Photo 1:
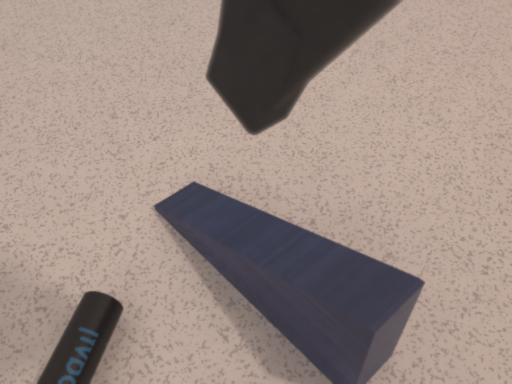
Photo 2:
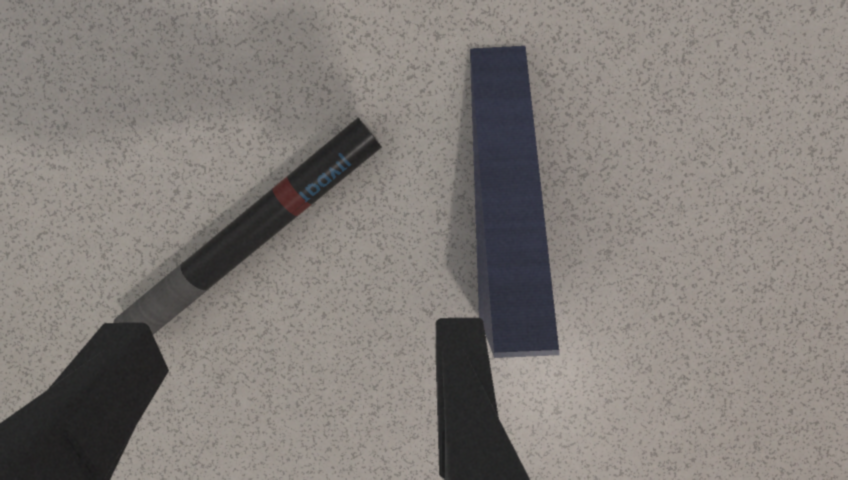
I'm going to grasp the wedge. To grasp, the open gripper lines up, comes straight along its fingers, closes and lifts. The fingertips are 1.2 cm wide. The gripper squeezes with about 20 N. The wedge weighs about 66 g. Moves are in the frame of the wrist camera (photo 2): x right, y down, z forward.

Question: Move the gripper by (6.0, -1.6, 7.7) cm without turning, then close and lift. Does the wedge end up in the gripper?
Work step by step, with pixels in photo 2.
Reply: Open fingertips: (437, 257) and (589, 255)
Their height above the table: 3.8 cm
Way in: clear.
The fingers overlap it by 0.4 cm from their tips.
Width at the pads: 2.3 cm
Once gripped, the pads press on it head-on.
Weight: about 66 g
Center of mass: (508, 230)
The pads can hold that.
Answer: Yes.

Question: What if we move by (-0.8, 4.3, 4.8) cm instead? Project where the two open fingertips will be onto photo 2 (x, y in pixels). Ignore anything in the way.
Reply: (221, 449) and (405, 447)

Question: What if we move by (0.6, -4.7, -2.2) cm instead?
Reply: (118, 86) and (476, 79)

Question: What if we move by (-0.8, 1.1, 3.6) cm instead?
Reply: (203, 355) and (403, 352)

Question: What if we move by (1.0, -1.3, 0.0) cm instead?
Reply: (208, 285) and (483, 281)

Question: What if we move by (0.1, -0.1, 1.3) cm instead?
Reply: (195, 332) and (438, 328)
